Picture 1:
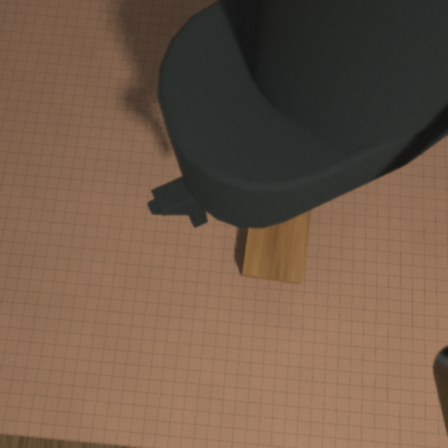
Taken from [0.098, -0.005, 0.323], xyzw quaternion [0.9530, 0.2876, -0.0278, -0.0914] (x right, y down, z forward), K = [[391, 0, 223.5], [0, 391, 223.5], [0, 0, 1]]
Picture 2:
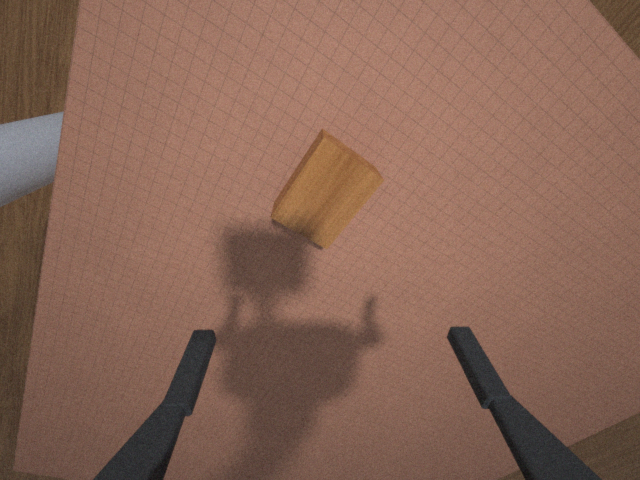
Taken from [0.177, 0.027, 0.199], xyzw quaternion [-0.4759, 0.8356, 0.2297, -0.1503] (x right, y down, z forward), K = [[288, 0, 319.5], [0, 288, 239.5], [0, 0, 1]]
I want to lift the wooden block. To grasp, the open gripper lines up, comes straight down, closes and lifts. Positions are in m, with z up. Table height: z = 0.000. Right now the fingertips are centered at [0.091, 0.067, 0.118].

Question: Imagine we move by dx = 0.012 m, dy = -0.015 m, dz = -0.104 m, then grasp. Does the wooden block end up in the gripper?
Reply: Yes.

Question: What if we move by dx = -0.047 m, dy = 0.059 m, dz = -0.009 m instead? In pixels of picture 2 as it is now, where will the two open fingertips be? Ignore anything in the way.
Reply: [195, 408] and [365, 404]

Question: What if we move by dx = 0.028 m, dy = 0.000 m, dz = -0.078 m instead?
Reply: [220, 200] and [381, 201]

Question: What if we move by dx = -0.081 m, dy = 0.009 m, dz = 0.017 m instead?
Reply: [302, 461] and [491, 455]
